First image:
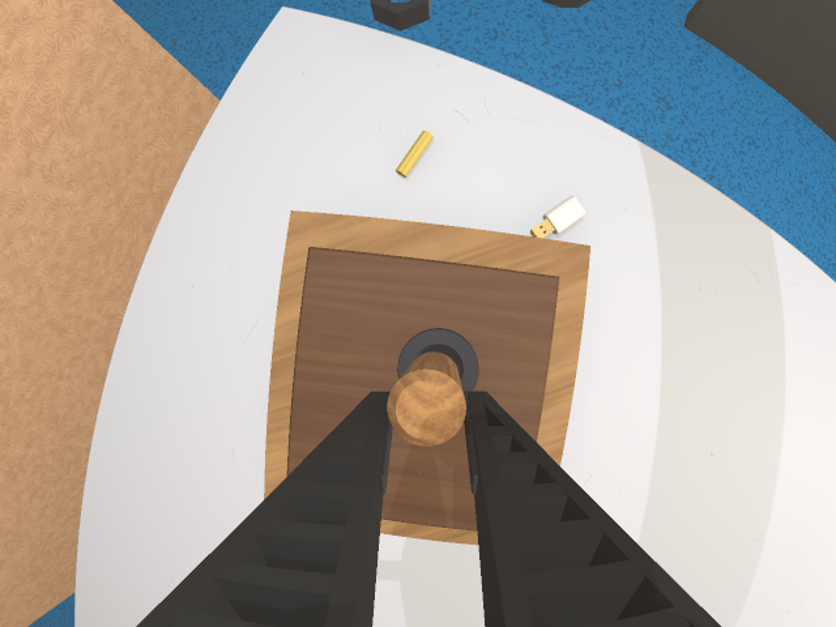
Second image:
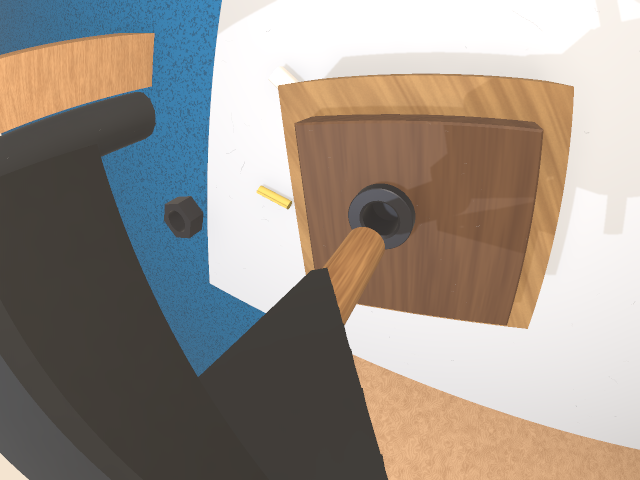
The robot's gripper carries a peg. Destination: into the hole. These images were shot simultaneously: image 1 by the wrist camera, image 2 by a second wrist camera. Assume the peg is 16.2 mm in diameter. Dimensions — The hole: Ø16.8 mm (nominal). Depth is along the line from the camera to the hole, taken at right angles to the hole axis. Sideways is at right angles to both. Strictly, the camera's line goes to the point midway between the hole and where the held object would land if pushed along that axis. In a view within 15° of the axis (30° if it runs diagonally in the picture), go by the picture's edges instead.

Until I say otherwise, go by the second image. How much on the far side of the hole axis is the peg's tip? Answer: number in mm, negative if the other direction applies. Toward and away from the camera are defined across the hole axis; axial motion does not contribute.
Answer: +1.0
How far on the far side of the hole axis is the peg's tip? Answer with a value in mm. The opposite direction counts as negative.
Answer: +1.0
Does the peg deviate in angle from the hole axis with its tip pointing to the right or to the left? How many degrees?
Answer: 1° right
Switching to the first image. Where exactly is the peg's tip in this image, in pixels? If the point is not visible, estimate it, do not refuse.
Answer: [433, 375]
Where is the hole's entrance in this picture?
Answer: [437, 369]
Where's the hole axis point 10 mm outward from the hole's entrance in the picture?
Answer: [437, 373]
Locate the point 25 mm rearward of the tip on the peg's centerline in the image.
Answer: [431, 386]
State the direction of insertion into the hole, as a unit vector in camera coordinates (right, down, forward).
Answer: [0.04, 0.01, 1.00]
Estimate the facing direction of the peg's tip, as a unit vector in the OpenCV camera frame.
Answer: [0.04, 0.03, 1.00]
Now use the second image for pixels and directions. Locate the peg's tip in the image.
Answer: [367, 242]
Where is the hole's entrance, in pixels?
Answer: [379, 220]
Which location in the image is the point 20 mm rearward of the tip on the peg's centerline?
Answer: [349, 269]
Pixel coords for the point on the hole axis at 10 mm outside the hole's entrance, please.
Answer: [373, 230]
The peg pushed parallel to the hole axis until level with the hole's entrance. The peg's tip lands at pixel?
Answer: [379, 222]
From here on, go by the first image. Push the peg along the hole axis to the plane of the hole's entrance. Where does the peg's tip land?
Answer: [435, 368]
